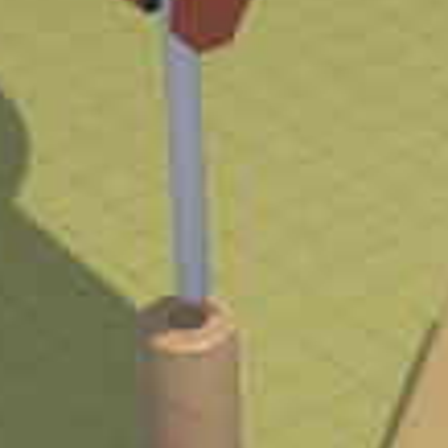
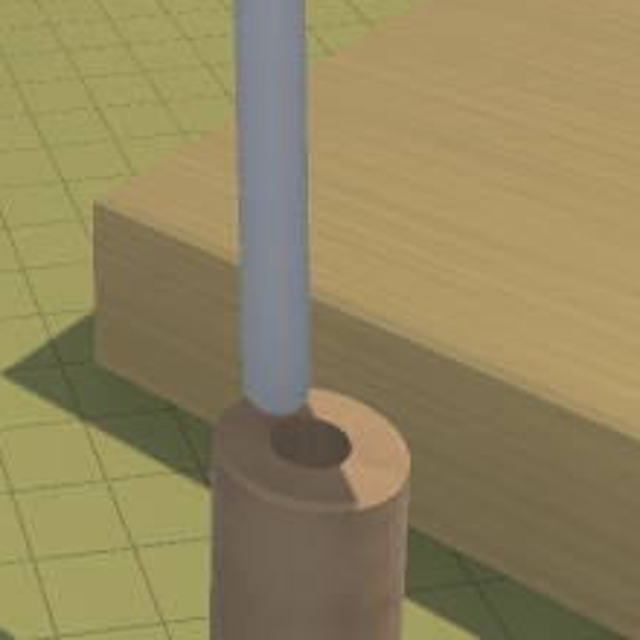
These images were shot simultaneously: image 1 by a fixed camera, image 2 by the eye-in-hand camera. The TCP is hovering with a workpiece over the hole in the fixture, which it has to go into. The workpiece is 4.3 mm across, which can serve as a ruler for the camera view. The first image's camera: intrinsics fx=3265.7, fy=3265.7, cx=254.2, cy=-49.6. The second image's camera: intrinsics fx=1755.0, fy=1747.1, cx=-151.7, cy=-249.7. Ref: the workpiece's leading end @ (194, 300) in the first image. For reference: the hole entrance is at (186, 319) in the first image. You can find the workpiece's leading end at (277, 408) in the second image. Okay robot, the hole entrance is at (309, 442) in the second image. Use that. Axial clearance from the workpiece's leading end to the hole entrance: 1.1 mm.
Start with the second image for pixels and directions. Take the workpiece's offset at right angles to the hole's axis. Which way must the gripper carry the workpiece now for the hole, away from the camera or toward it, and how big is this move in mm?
Toward the camera, 1.6 mm.
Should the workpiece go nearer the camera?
Yes
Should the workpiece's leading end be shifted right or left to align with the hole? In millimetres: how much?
Right, 2.1 mm
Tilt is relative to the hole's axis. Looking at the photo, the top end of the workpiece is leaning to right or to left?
left
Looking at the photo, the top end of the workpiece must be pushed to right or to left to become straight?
right
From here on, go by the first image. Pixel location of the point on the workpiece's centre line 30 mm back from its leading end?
(182, 82)
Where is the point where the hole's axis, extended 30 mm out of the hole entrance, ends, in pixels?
(176, 105)
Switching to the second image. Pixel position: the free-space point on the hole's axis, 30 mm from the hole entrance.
(322, 11)
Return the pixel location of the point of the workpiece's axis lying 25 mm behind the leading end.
(270, 56)
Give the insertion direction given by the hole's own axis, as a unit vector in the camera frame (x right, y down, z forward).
[0.04, 0.96, 0.27]
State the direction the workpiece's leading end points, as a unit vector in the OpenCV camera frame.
[0.08, 0.96, 0.26]
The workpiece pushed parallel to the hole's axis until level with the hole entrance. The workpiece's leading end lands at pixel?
(276, 422)
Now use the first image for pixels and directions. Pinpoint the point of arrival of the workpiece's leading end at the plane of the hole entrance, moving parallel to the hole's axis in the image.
(194, 307)
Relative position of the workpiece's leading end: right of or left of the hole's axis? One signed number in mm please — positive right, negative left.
1.1
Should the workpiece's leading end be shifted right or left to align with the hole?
Left
